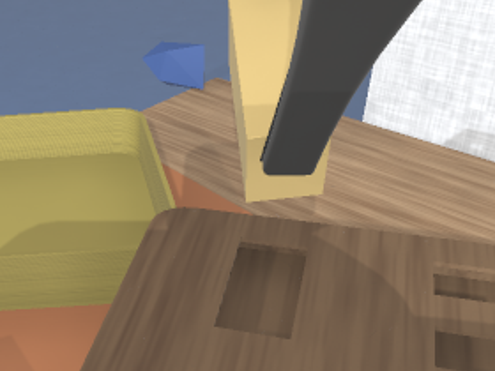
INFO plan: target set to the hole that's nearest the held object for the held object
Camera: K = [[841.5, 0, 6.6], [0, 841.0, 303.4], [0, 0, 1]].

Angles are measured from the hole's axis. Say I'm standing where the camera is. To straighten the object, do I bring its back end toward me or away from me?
Away
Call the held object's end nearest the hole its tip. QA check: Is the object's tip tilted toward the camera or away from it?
The tip is tilted 28° away from the camera.
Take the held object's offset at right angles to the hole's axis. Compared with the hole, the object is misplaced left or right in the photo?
Left
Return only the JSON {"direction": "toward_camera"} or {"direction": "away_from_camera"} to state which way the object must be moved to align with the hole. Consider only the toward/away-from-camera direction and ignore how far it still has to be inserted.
{"direction": "toward_camera"}
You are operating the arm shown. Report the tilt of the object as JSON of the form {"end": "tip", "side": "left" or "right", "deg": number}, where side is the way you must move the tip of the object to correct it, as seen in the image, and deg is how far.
{"end": "tip", "side": "left", "deg": 2}
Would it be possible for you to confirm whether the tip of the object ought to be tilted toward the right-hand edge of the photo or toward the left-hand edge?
It ought to be tilted toward the left-hand edge.
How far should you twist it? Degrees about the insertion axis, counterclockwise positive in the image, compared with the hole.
-16
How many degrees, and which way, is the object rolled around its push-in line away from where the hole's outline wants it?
16° counterclockwise.
